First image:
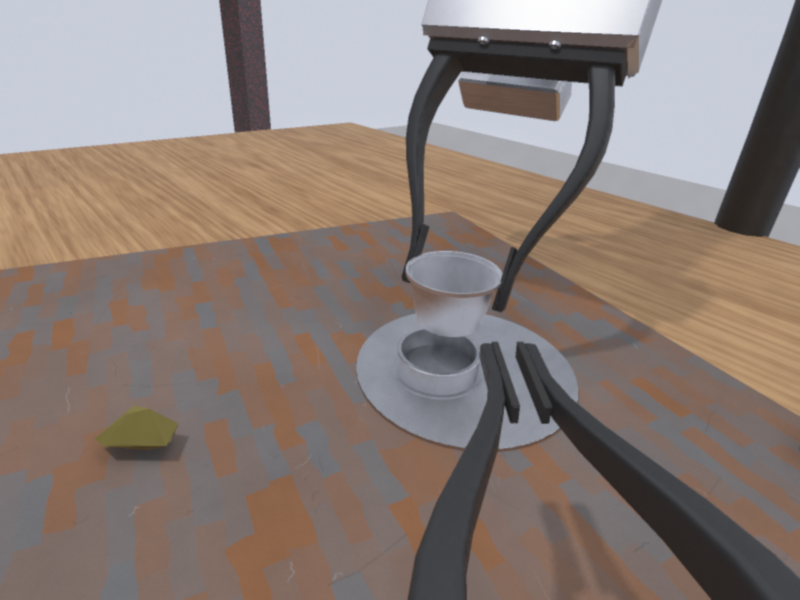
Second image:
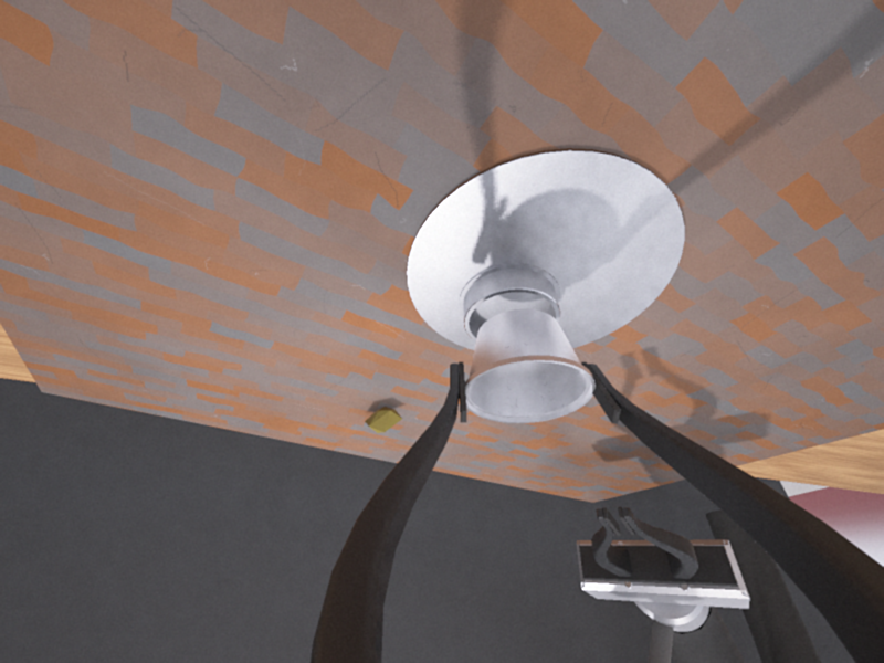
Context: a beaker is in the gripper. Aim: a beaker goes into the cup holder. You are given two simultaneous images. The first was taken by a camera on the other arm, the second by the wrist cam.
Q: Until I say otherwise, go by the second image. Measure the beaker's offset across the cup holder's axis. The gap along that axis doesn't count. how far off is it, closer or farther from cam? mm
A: closer, 8.1 mm
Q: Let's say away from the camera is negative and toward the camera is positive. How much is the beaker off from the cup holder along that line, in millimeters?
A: +8.1 mm
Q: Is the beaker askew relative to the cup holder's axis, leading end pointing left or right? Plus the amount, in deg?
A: 0 deg
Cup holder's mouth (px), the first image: (438, 349)
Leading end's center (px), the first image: (448, 318)
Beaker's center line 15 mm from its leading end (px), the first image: (451, 293)
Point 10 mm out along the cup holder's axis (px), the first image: (440, 333)
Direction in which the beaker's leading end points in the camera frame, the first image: [-0.05, 0.87, 0.49]
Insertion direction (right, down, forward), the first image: [-0.05, 0.87, 0.49]
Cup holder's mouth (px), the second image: (511, 322)
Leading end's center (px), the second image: (517, 336)
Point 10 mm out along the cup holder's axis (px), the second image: (514, 339)
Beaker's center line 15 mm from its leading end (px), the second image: (522, 366)
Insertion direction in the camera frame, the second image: [0.01, -0.78, 0.62]
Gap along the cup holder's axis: 14.3 mm
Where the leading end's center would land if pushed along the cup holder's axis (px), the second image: (514, 310)
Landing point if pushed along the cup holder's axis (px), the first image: (446, 341)
